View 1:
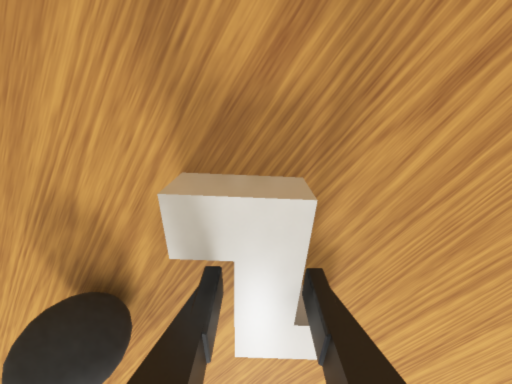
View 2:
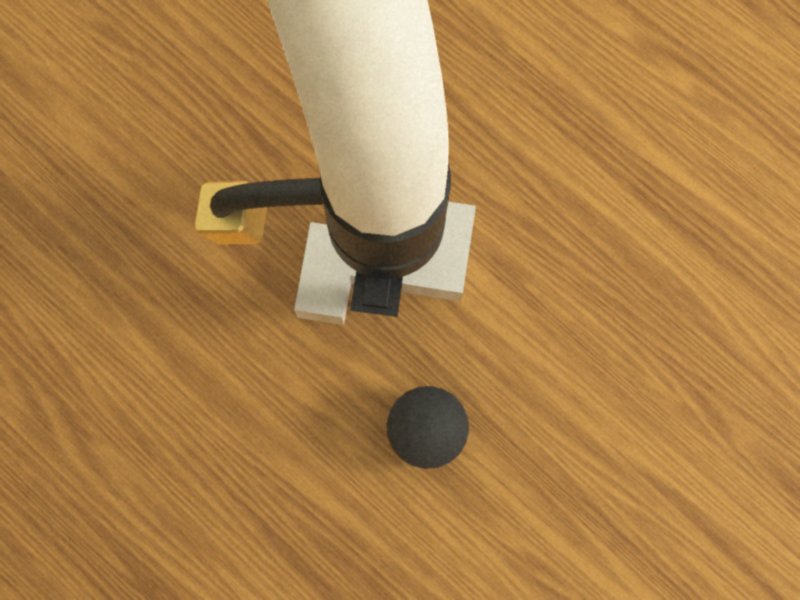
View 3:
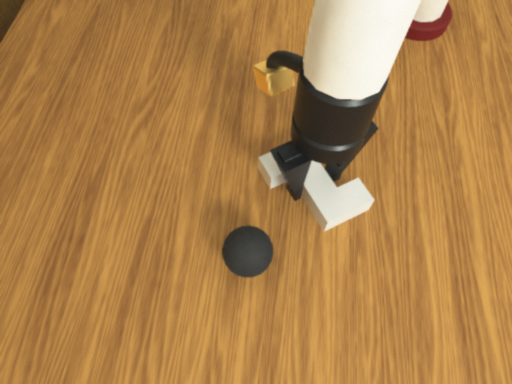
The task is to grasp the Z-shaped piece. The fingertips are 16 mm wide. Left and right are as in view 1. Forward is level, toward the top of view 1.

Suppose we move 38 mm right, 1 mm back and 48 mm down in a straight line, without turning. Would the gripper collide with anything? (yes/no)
yes
